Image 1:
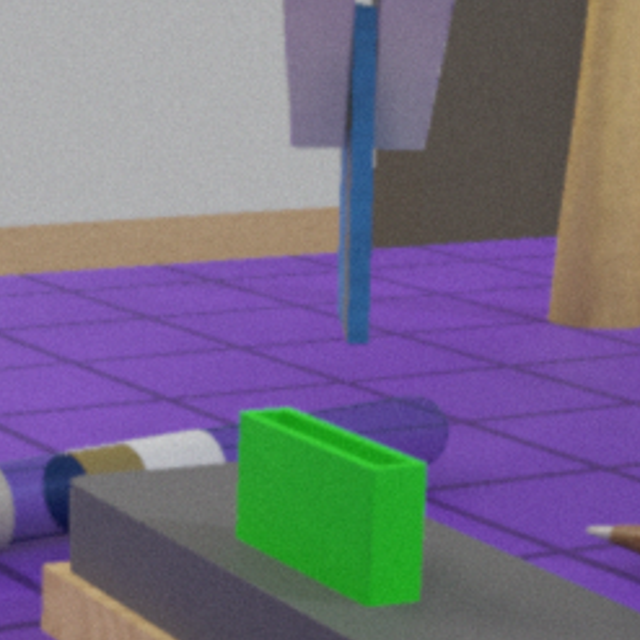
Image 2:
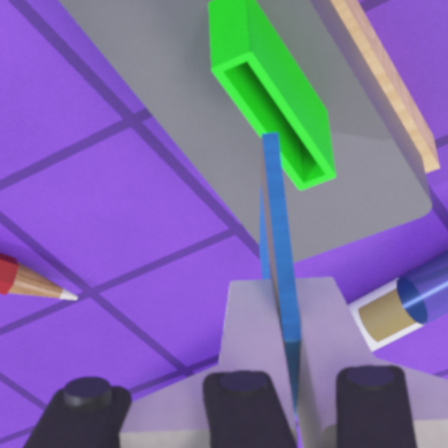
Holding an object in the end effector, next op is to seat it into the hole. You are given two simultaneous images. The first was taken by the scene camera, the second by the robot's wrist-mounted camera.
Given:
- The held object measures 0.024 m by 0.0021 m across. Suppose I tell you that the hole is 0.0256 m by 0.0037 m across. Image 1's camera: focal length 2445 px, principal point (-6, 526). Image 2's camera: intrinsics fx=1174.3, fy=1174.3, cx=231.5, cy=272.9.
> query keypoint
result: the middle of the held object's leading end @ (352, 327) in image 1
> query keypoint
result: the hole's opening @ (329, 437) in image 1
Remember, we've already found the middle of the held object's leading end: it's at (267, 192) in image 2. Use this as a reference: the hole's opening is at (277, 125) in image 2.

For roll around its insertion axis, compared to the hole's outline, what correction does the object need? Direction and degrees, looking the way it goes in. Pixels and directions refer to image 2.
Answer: Counterclockwise 27°
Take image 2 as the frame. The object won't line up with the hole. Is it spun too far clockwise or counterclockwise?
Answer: It's spun 27° too far clockwise.
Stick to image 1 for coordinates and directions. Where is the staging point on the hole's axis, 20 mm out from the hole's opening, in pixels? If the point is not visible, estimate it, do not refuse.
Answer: (337, 241)
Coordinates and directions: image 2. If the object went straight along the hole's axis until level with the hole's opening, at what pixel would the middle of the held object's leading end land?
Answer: (263, 135)
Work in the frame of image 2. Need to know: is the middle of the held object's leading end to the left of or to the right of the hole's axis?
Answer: Left
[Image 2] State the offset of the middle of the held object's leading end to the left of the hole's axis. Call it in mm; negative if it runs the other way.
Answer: 2.1
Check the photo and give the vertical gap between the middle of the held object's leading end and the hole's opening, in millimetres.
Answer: 11.0
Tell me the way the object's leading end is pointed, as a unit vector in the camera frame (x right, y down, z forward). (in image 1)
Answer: [0.01, 0.98, 0.22]
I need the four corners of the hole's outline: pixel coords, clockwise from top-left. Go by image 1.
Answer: (253, 413), (284, 410), (411, 462), (377, 466)
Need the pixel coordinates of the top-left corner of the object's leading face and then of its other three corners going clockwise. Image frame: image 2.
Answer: (261, 132), (277, 131), (273, 245), (259, 246)
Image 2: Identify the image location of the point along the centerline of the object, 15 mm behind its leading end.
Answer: (277, 281)
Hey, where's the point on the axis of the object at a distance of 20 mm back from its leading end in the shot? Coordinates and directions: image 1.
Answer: (356, 127)
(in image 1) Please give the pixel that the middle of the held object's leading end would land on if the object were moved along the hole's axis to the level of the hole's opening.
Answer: (347, 433)
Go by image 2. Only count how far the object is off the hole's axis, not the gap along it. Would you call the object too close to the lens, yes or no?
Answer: No
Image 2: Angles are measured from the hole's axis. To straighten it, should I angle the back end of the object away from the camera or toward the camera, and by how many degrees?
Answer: Toward the camera, 2 degrees
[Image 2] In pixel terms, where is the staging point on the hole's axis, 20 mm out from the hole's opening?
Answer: (287, 233)
